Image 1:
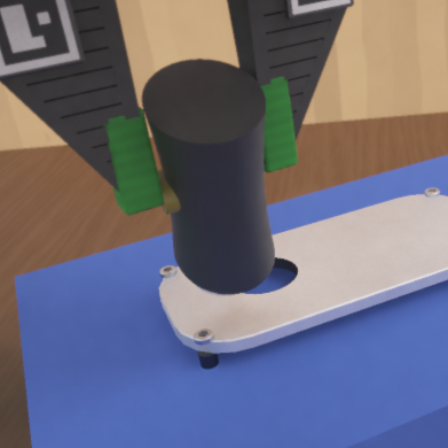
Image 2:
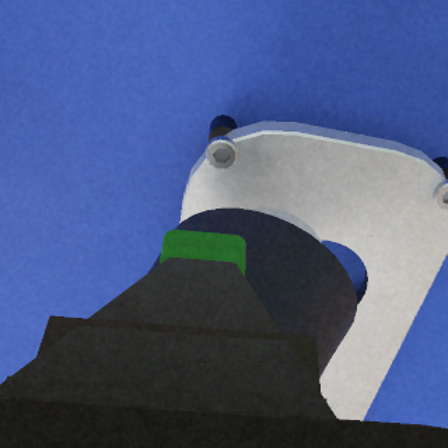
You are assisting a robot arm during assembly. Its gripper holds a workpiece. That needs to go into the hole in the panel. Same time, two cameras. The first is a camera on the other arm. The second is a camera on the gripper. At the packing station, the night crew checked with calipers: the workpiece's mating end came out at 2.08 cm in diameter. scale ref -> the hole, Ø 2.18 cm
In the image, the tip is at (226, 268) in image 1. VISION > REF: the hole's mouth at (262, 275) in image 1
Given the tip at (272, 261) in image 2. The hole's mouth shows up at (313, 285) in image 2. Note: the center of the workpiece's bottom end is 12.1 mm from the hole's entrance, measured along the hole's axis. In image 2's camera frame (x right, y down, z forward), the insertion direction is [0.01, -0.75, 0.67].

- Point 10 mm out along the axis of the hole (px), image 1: (257, 245)
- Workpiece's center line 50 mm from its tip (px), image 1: (206, 117)
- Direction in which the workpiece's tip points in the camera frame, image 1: [0.00, 0.70, 0.71]
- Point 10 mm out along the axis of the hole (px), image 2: (316, 317)
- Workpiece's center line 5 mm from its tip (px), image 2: (263, 276)
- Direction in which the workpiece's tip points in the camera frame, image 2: [0.33, -0.64, 0.70]
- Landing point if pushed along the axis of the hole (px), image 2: (271, 221)
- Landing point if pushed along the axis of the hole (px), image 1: (233, 305)
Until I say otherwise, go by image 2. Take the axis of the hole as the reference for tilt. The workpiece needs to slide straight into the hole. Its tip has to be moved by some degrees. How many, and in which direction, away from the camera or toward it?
8 degrees, toward the camera.
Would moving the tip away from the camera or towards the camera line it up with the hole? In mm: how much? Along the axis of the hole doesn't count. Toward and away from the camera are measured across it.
Away, 15.6 mm
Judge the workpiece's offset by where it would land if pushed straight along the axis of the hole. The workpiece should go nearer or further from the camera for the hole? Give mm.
Further, 15.6 mm.
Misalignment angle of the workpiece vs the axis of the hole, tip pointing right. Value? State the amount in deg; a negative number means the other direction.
18
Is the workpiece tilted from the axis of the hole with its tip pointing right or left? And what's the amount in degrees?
Right, 18 degrees
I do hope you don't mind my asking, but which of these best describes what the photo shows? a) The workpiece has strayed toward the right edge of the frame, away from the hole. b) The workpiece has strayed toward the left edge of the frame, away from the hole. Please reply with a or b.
b
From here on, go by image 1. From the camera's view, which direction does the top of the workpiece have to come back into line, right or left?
Left
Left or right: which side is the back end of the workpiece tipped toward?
Right
